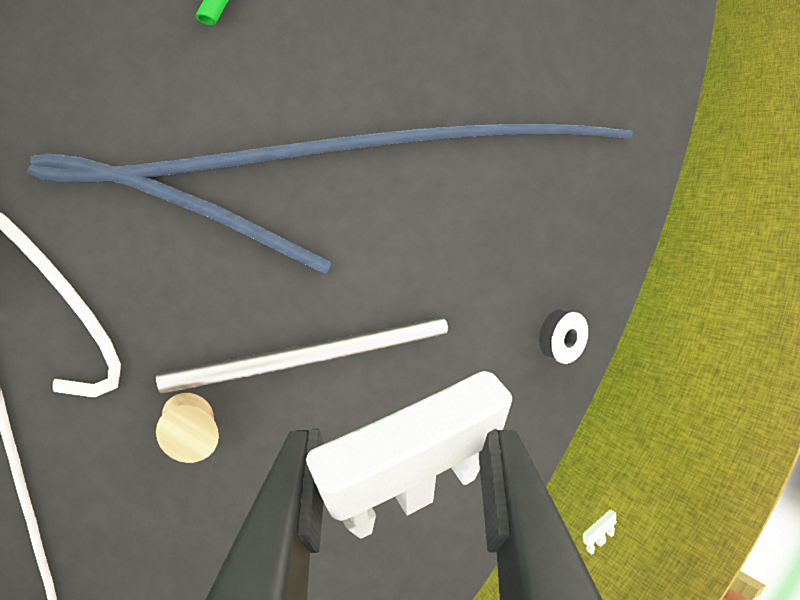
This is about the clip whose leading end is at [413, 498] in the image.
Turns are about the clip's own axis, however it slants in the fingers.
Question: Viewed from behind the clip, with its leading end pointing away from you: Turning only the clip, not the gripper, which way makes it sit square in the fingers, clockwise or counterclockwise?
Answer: Clockwise
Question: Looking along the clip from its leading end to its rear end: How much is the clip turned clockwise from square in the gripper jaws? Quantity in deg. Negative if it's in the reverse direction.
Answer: 29
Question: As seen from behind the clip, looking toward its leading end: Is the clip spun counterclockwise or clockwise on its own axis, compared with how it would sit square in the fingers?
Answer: Counterclockwise
